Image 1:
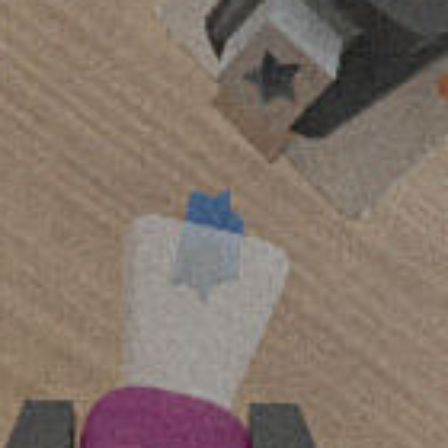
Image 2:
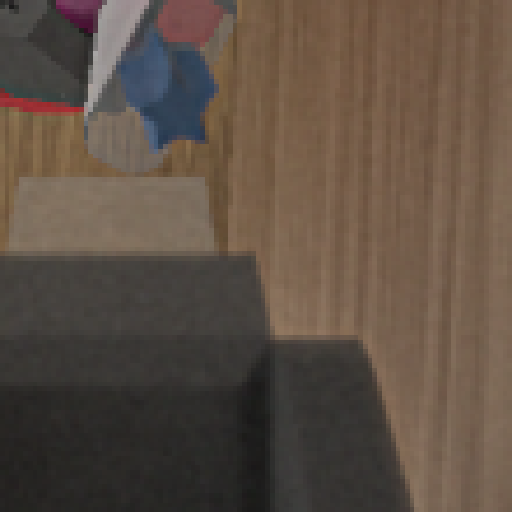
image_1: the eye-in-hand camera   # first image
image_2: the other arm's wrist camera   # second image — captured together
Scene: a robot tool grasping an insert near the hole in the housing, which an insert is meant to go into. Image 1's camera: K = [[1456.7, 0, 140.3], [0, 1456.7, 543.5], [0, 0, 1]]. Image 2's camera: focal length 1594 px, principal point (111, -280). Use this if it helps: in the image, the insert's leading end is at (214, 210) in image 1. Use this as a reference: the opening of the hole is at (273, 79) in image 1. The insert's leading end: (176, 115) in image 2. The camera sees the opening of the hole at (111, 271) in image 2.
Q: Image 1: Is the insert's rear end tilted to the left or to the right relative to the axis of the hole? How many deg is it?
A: Right, 3°
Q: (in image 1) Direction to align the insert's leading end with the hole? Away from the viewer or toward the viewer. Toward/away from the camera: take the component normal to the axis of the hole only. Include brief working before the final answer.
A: Image 1: tip at (214, 210), hole at (273, 79)
Image 2: tip at (176, 115), hole at (111, 271)
Let g be the gap along the axis, d the offset away from image 1's camera, and s the offset to the right in image 1
s ≈ -2.1 mm
In image 1 it looks 14.6 mm out along the axis: 0.39 g + 0.92 d + 0.01 s = 14.6
In image 2 it looks 10.7 mm out along the axis: 0.39 g - 0.4 d - 0.83 s = 10.7
Solving: g = 27.4 mm, d = 4.3 mm
Final answer: Toward
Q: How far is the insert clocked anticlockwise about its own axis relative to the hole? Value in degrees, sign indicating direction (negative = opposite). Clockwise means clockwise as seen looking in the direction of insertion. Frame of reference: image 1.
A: 28
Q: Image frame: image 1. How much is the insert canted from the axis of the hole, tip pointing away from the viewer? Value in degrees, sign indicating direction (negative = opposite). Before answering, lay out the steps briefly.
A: If it were straight, the insert would be seen about 28° from end-on
It's seen about 25° from end-on
Its rear end leans 28 - 25 = 3° toward the viewer, so its tip points away from the viewer
Final answer: 3
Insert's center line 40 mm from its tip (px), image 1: (174, 408)
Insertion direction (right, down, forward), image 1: [0.18, -0.64, 0.75]
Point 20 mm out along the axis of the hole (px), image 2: (111, 150)
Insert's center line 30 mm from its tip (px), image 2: (140, 18)
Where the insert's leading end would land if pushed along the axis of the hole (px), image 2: (197, 269)
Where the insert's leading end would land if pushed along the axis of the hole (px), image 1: (246, 106)
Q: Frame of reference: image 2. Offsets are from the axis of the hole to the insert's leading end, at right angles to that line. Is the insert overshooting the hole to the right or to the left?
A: right
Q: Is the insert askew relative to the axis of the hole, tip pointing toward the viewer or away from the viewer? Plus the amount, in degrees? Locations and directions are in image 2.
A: Toward, 1°
